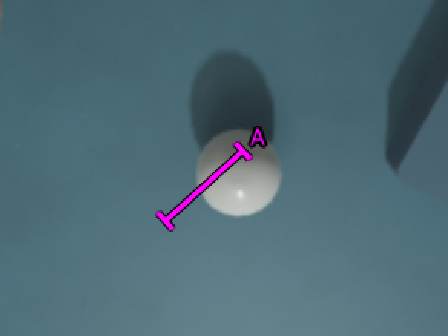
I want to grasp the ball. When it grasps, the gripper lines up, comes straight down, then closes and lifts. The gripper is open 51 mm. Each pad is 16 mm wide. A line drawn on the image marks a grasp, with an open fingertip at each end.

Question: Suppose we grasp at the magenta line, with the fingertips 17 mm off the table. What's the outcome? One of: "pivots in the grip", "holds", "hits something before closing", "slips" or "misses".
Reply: hits something before closing
